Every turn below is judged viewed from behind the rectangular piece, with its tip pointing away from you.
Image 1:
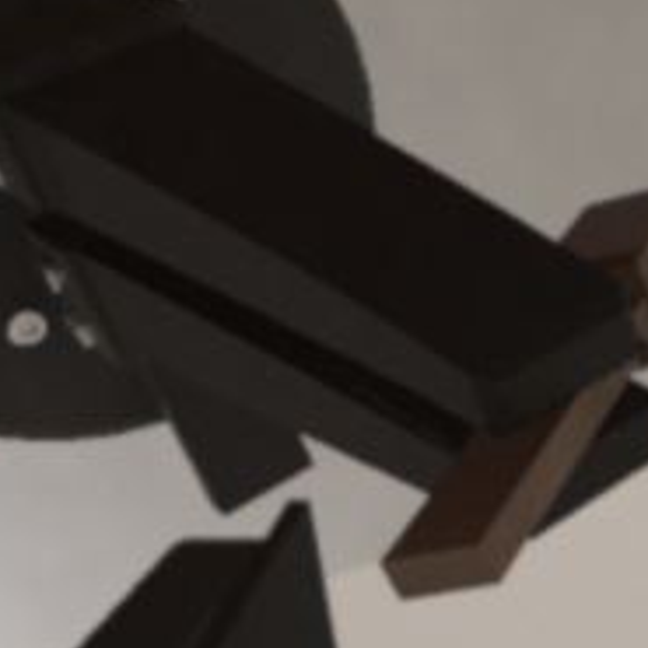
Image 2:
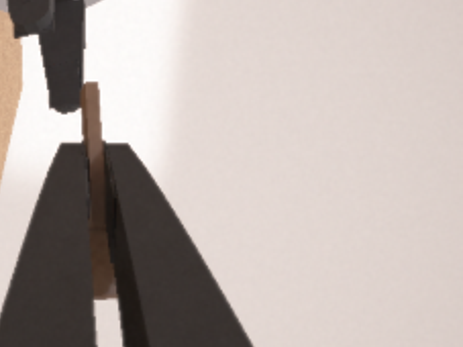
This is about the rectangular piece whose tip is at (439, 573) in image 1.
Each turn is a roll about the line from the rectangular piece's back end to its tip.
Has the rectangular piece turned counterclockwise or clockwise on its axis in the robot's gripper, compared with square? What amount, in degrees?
clockwise, 8 degrees
